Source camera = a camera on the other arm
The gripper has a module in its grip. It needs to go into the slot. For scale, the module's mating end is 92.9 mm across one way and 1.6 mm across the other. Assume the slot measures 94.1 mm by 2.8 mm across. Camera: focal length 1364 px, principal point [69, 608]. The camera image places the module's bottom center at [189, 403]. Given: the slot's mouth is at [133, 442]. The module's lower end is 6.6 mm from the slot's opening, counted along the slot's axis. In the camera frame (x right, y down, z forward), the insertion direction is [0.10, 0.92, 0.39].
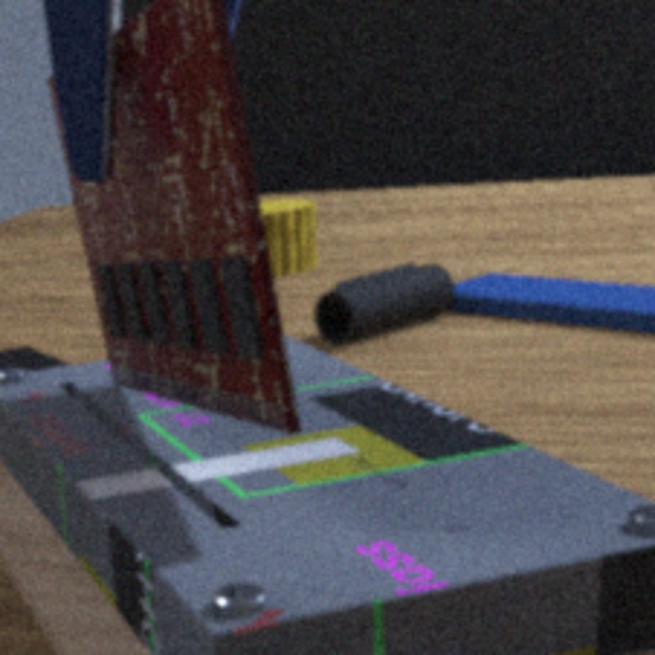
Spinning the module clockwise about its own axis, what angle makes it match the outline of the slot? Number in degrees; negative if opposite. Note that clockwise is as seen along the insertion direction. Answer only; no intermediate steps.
0
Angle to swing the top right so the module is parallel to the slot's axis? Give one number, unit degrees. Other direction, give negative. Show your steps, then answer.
Bottom at [189, 403]
50 mm back along its center line: [123, 83]
If it were straight, that would be at [167, 74]
The difference has a component of 43.6 px left
At about 6.68 px/mm, that's 43.6 / 6.68 = 6.5 mm
Its top leans asin(6.5 / 50) = 7° that way, so its bottom points right
Final answer: 7
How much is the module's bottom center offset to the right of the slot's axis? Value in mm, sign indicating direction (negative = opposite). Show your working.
Bottom at [189, 403], slot at [133, 442]
Gap along the axis ≈ 6.6 mm
Pushed straight in, it lands at [191, 443]
Its miss has a component of 58.1 px right
Scale that way ≈ 6.05 px/mm
Offset = 58.1 / 6.05 = 9.6 mm
Final answer: 9.6
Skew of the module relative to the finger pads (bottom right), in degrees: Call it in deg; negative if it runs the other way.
17
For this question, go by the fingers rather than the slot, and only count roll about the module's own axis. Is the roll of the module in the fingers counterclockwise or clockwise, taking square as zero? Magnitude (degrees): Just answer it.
counterclockwise, 27°
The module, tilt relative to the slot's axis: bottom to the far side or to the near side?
near side
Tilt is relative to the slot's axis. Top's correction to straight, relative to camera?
6° toward the camera.
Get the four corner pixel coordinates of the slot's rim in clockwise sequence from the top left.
[59, 386], [73, 383], [239, 522], [220, 526]
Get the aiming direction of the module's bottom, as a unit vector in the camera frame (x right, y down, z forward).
[0.22, 0.94, 0.27]
